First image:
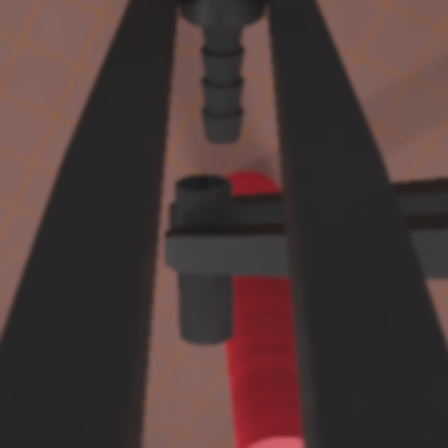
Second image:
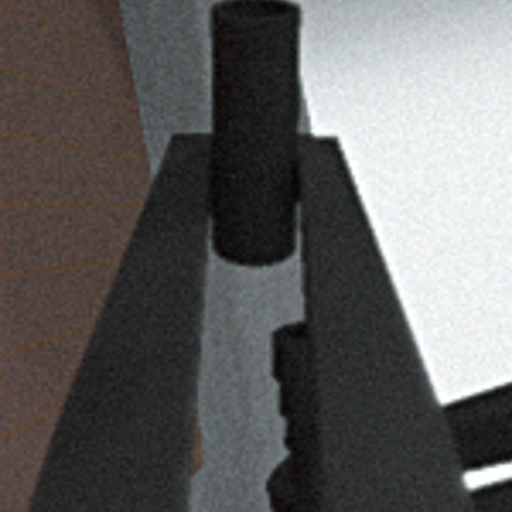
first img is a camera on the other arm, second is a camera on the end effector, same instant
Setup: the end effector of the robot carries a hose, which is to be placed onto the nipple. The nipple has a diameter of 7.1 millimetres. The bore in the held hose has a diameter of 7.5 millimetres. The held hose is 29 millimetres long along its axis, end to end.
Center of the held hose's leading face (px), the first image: x=203, y=182
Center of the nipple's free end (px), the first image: x=222, y=137
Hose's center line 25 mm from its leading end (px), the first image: x=206, y=314
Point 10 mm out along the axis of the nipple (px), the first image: x=222, y=191
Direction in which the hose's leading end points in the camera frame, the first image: [-0.01, -0.99, -0.12]
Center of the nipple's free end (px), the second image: x=294, y=333
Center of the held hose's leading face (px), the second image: x=254, y=249
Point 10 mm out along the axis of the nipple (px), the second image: x=281, y=257
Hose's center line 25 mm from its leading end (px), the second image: x=255, y=42
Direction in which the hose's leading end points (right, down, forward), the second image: [0.00, 0.92, 0.40]
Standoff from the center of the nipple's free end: 10.0 mm
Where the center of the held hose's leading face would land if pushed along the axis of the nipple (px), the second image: x=267, y=323
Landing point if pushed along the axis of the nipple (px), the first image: x=202, y=129
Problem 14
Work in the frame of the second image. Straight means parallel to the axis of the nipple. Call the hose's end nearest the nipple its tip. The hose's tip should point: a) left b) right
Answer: b
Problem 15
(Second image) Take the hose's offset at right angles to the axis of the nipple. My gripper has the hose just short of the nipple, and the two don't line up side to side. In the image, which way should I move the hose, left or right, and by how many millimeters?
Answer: Right, 2.9 mm
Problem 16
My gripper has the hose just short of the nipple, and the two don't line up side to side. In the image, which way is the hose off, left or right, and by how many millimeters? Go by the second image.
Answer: Left, 2.9 mm
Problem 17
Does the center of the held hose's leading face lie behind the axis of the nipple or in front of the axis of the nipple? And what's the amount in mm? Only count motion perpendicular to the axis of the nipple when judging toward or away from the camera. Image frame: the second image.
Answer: Behind, 3.5 mm
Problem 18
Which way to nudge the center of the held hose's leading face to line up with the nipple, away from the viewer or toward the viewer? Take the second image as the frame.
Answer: Toward
